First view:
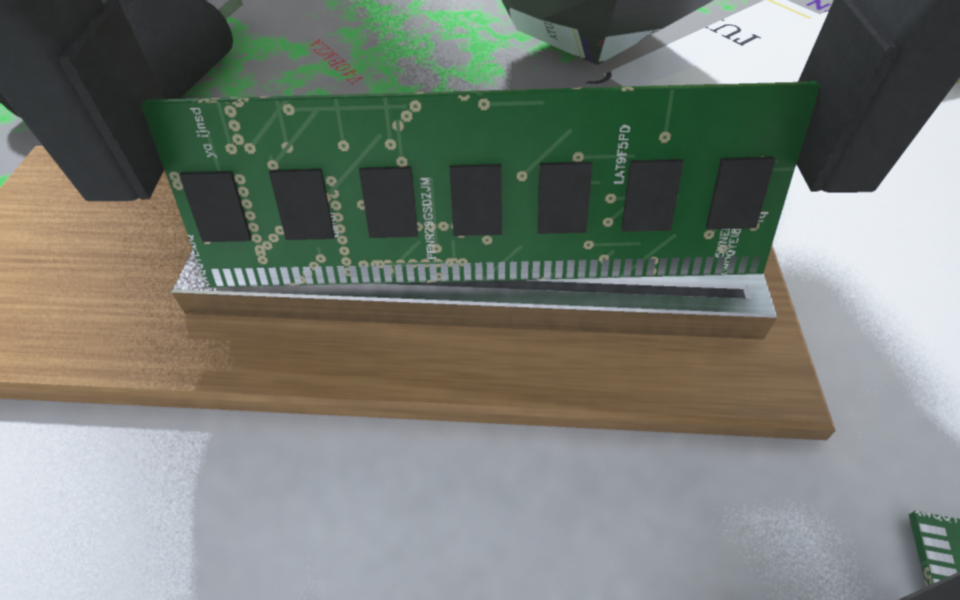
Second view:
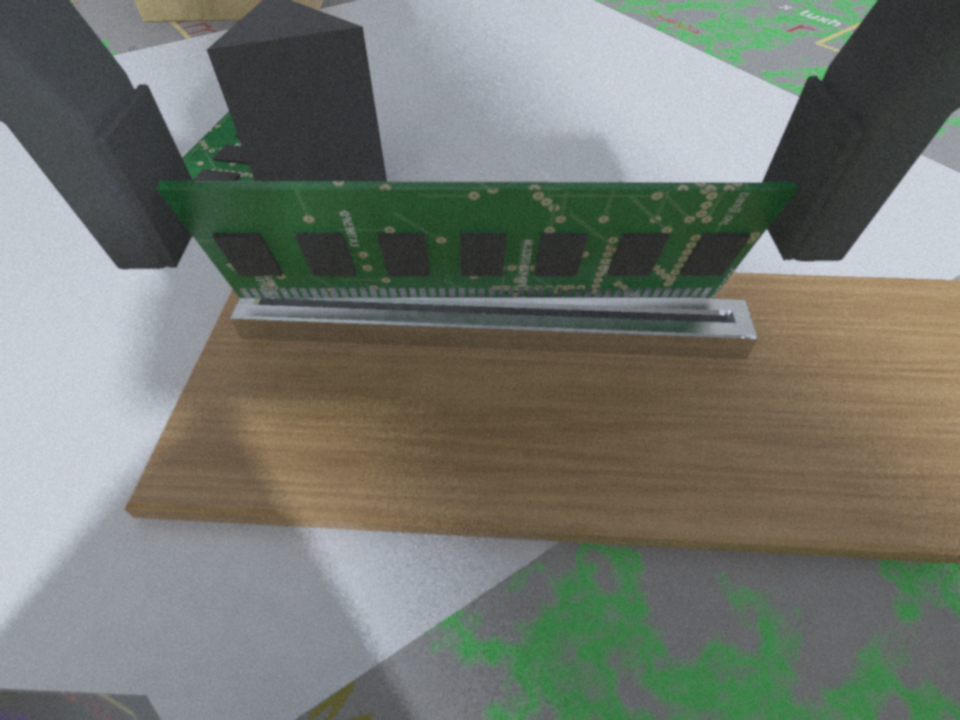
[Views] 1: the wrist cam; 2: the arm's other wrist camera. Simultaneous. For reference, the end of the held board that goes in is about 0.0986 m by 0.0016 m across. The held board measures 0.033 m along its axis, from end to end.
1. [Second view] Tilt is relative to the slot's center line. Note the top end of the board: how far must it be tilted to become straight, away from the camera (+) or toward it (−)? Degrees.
15°
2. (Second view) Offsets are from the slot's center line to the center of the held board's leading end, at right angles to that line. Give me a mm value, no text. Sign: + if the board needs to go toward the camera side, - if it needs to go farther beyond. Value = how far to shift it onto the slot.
1.6
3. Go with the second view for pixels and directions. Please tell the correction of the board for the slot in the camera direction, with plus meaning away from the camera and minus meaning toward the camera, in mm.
-1.6 mm
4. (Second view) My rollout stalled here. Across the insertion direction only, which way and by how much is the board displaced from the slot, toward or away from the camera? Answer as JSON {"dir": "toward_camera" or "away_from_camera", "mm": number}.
{"dir": "away_from_camera", "mm": 1.6}
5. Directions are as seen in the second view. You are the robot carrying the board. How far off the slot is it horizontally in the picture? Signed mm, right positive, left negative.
-2.5 mm
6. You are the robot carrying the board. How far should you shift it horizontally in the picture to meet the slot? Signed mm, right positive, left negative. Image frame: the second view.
+2.5 mm
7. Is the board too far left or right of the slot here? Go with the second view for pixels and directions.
left
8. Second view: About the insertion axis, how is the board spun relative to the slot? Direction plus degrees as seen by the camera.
CCW 4°
